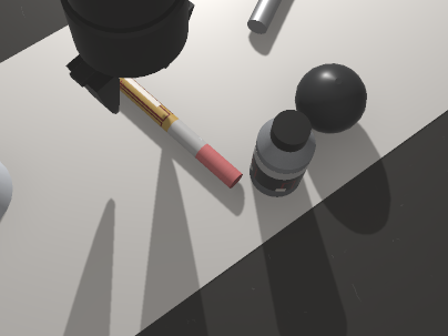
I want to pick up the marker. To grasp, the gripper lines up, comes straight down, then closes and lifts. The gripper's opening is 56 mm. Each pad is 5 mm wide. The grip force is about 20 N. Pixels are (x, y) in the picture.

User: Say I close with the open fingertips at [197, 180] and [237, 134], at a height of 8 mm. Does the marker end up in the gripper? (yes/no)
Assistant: yes
